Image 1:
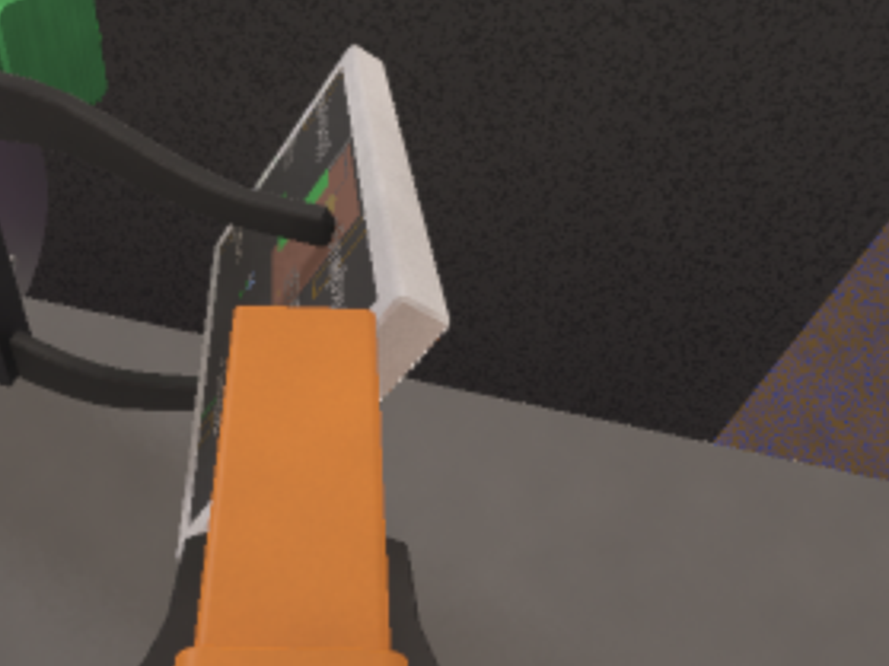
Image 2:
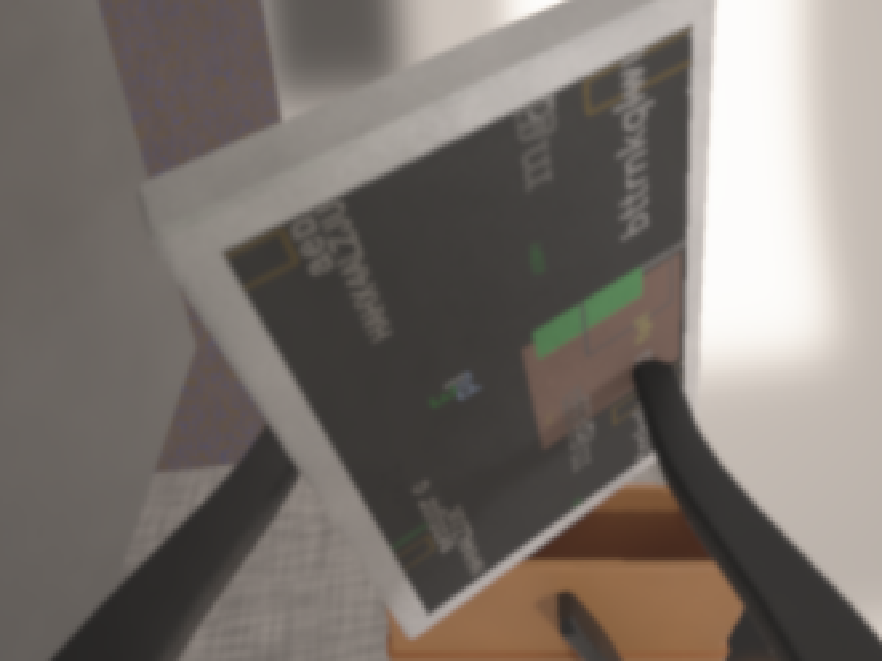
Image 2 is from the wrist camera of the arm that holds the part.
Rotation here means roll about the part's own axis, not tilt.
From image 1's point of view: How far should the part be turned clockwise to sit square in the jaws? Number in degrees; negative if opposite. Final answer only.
-31.0
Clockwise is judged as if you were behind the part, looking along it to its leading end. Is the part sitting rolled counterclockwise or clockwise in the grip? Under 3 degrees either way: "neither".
Counterclockwise
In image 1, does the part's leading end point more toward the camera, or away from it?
Toward
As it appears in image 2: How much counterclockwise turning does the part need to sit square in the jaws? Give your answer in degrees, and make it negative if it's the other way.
-31.0
